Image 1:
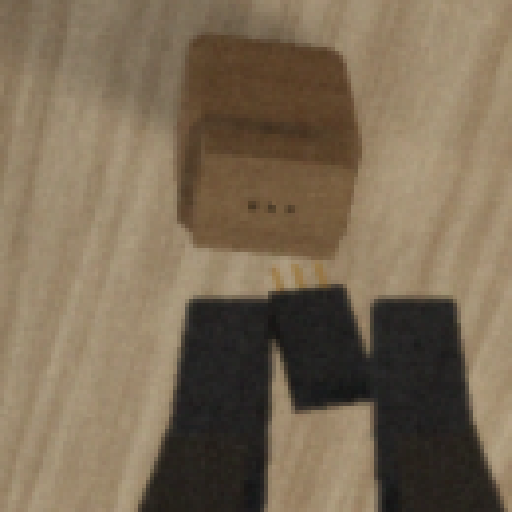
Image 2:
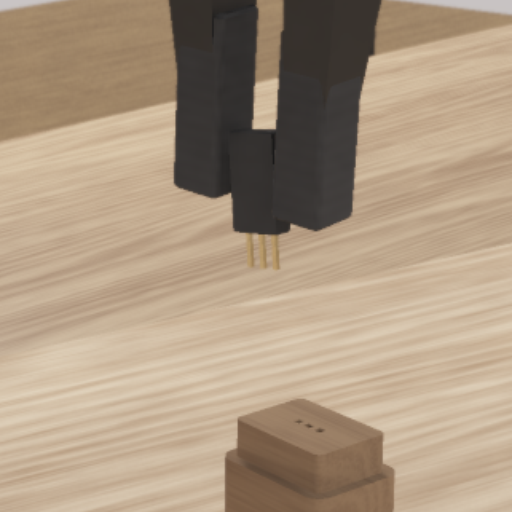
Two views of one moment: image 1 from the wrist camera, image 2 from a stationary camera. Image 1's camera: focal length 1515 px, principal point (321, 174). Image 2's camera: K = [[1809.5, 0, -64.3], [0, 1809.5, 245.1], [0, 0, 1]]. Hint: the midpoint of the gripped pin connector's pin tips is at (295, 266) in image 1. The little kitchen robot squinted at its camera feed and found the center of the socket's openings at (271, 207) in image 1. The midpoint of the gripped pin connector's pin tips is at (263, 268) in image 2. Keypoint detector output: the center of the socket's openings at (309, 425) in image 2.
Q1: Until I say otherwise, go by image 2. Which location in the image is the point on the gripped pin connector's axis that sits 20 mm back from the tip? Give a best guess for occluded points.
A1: (257, 144)

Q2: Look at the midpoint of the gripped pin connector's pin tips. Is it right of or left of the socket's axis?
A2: Left

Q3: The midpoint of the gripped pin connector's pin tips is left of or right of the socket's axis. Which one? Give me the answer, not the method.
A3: Left

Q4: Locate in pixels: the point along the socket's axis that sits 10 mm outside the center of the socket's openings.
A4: (310, 370)

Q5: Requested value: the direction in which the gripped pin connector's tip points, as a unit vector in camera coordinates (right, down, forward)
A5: [0.08, 0.98, 0.16]

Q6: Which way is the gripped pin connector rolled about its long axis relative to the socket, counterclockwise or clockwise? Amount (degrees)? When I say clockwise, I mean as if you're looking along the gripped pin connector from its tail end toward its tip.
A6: Counterclockwise, 10 deg

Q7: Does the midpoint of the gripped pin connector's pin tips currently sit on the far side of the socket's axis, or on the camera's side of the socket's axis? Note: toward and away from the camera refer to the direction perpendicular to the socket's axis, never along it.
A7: Camera's side

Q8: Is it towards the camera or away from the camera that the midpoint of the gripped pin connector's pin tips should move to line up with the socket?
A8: Away

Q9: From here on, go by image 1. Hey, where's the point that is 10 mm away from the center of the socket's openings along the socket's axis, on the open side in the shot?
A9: (276, 248)

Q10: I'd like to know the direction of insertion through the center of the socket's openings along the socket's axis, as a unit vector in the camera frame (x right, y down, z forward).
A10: [-0.08, -0.51, 0.85]

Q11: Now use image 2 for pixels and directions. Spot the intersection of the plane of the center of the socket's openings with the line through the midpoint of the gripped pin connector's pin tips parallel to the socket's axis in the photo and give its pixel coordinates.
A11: (262, 443)

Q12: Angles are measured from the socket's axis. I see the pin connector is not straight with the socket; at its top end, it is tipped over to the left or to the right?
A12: It is tipped to the left.

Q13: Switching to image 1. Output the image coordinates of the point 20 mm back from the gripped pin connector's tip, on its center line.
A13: (331, 382)

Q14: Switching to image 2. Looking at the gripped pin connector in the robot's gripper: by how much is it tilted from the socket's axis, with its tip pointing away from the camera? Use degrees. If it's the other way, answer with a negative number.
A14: -7

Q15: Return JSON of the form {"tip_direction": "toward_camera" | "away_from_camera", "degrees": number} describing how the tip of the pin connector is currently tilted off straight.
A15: {"tip_direction": "toward_camera", "degrees": 7}

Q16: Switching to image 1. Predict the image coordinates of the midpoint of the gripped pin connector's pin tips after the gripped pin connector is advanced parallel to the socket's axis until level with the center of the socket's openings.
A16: (279, 136)
